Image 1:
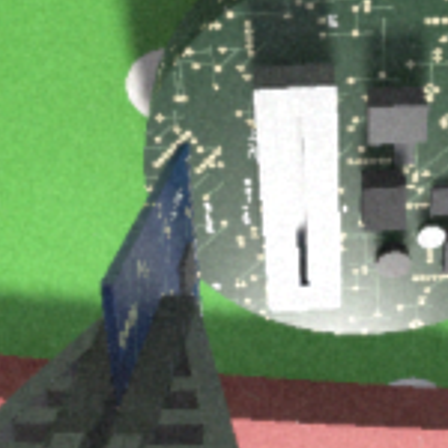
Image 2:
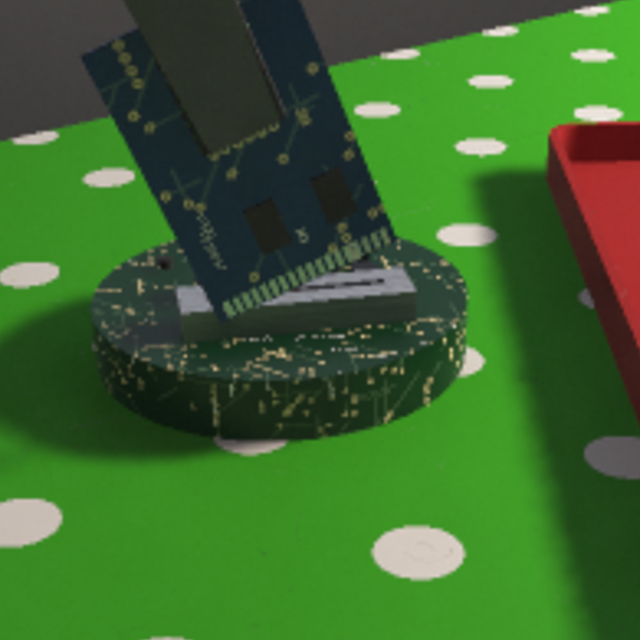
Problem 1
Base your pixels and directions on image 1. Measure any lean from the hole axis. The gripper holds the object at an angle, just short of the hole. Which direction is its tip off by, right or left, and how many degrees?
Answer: Right, 4 degrees
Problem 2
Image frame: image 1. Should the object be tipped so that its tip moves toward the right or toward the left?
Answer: Its tip should move toward the left.
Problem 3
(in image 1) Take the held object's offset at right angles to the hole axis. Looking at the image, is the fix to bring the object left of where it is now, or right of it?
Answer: The fix is to bring it right.
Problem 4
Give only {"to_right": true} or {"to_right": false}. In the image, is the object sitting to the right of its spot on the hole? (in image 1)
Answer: {"to_right": false}
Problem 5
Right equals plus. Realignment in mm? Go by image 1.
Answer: 18.6 mm
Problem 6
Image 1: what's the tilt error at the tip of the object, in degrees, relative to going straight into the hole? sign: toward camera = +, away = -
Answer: -21°
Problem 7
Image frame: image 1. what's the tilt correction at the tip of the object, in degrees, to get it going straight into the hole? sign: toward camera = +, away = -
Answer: +21°
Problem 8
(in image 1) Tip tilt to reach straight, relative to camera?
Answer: 21° toward the camera.
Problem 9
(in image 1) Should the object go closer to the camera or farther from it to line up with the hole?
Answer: Closer
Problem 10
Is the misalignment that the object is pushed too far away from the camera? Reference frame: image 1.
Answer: Yes
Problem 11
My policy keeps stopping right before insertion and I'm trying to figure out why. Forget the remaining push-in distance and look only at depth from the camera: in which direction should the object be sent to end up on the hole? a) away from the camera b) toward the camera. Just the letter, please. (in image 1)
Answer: b
